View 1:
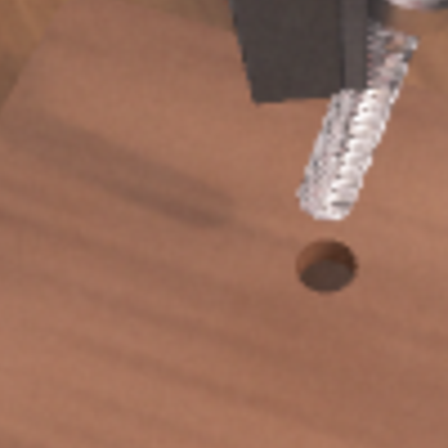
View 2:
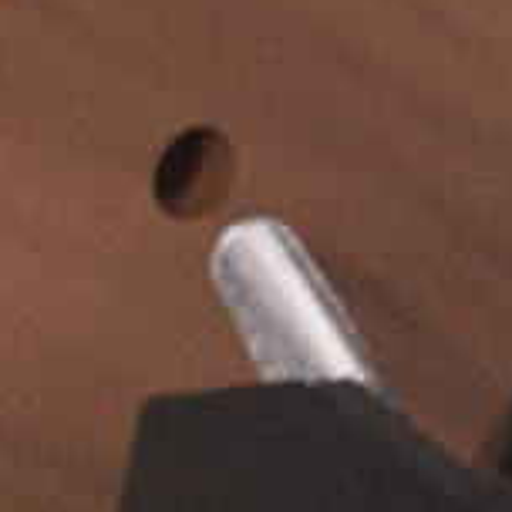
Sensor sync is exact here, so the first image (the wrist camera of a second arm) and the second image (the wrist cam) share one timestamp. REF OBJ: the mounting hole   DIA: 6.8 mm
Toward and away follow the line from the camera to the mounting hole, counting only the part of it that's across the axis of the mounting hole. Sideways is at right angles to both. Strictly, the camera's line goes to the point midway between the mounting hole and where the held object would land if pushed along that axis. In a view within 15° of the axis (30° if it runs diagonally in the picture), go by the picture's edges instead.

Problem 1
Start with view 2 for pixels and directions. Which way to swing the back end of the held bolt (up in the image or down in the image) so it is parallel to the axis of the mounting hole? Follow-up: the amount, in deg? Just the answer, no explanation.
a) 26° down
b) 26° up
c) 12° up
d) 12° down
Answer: c
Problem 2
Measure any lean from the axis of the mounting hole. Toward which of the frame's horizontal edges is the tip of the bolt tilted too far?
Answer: Toward the top edge
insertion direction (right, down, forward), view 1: [0.04, 0.62, 0.79]
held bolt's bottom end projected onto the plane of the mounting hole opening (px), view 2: [187, 211]
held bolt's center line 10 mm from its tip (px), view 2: [297, 334]
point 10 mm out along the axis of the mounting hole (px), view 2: [271, 224]
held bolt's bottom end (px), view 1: [324, 201]
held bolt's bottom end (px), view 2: [253, 258]
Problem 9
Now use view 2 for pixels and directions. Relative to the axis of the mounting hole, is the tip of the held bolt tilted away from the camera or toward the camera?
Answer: away
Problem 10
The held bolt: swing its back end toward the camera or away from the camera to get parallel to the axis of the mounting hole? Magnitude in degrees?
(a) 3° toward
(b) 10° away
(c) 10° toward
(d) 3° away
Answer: b
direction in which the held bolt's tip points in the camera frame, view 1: [-0.21, 0.68, 0.70]
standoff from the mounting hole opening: 8.9 mm
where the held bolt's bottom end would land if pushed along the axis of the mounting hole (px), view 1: [325, 245]
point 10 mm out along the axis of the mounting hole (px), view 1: [325, 216]
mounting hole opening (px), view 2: [195, 173]
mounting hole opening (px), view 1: [326, 266]
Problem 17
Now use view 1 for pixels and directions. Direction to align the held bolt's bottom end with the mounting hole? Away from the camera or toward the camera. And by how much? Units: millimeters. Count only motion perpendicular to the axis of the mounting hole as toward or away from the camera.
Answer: 2.7 mm toward
